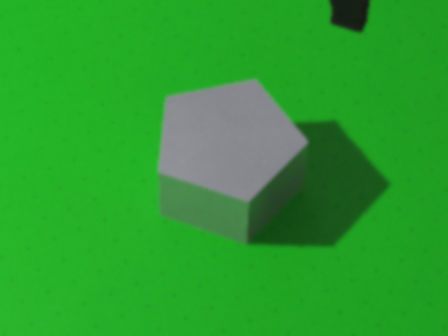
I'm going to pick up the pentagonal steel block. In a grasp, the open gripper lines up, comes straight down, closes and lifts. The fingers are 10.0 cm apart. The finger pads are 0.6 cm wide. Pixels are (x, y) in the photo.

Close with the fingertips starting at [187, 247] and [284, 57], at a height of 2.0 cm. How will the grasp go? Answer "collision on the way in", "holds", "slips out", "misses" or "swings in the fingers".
holds
